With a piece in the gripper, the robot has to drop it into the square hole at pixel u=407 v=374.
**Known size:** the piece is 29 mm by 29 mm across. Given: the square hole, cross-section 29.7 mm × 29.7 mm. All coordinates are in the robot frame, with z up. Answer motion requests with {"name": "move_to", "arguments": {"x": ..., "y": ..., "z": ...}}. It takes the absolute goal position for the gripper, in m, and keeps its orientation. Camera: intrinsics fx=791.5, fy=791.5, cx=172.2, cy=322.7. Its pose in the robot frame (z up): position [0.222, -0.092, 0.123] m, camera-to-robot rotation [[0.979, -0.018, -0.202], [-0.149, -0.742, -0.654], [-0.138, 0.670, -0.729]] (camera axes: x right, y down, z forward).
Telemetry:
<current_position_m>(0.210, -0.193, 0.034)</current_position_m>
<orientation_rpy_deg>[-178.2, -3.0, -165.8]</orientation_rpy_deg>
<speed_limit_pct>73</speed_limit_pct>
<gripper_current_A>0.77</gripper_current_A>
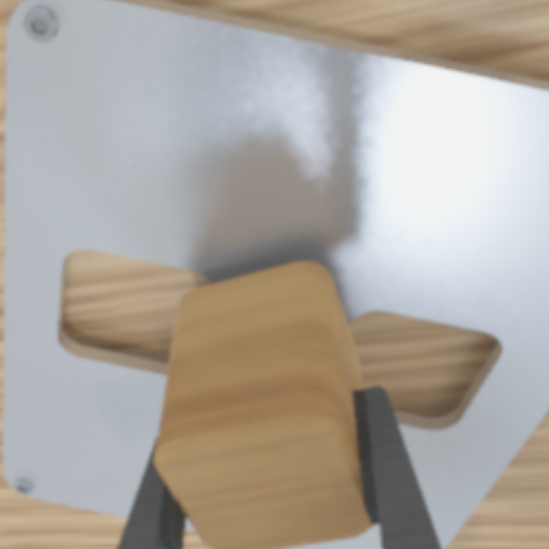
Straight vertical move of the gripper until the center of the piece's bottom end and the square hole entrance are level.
{"name": "move_to", "arguments": {"x": 0.210, "y": -0.193, "z": 0.030}}

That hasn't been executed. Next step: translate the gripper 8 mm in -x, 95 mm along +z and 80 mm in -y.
{"name": "move_to", "arguments": {"x": 0.202, "y": -0.273, "z": 0.129}}

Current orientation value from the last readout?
[-178.2, -3.0, -165.8]
